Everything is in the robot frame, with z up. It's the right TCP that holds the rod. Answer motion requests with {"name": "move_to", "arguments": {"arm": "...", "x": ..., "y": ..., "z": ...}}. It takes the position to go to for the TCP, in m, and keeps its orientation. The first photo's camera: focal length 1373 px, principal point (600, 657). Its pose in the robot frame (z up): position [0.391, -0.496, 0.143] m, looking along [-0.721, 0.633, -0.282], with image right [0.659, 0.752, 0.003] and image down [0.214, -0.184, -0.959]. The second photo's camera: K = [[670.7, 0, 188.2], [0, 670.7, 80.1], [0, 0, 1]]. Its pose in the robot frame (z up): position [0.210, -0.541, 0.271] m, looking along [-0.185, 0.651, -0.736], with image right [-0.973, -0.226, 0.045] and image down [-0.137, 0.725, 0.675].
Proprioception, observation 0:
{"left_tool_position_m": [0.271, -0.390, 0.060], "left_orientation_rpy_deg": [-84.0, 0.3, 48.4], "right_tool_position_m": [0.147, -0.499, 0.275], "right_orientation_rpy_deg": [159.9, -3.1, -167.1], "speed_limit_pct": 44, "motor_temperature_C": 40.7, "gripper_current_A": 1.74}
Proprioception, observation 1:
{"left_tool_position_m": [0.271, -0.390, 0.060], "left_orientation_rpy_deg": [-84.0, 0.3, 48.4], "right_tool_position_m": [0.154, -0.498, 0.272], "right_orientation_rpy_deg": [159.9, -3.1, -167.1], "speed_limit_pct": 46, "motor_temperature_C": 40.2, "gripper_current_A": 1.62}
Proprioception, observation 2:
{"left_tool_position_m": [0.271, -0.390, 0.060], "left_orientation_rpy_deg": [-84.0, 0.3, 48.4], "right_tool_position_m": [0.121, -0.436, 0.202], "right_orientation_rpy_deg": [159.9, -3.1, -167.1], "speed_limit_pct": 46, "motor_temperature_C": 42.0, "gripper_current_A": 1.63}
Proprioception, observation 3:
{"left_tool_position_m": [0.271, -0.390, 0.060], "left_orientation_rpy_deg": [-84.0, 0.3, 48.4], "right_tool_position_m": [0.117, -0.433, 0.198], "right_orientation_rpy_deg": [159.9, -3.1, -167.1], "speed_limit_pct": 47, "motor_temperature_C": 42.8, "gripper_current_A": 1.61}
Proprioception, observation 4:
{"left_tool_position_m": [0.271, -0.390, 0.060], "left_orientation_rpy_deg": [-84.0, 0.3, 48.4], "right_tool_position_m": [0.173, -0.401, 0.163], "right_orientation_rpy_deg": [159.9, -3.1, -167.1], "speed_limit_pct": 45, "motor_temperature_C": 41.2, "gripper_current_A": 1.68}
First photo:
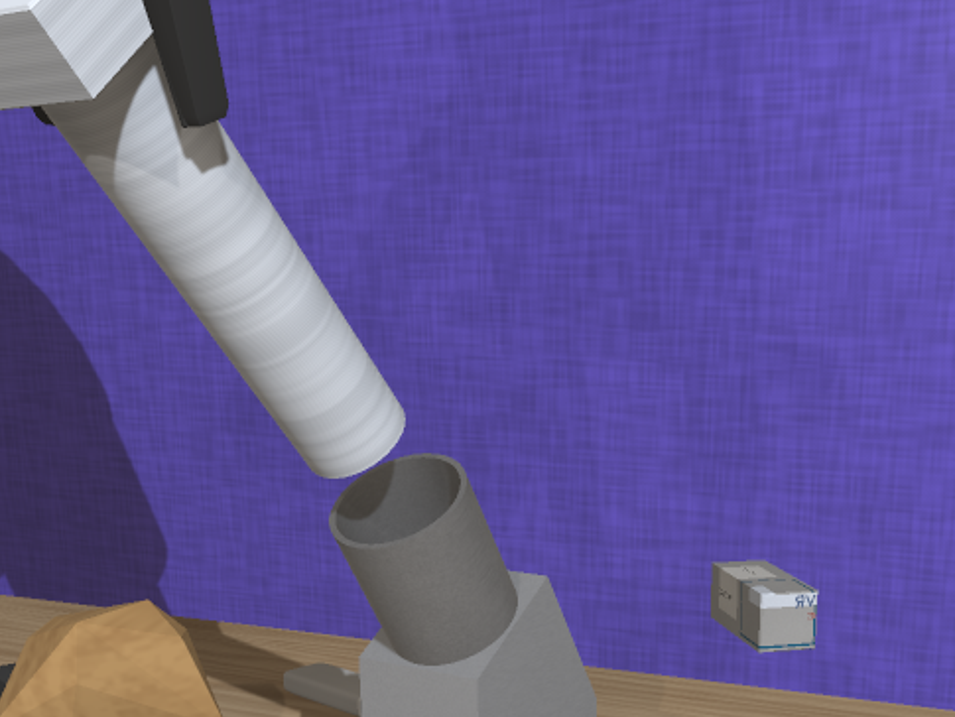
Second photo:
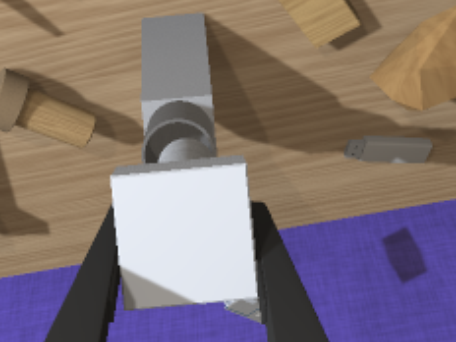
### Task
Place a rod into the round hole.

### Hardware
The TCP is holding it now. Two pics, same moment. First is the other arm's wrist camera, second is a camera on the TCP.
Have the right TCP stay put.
{"name": "move_to", "arguments": {"arm": "right", "x": 0.173, "y": -0.401, "z": 0.163}}
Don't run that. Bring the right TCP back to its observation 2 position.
{"name": "move_to", "arguments": {"arm": "right", "x": 0.121, "y": -0.436, "z": 0.202}}
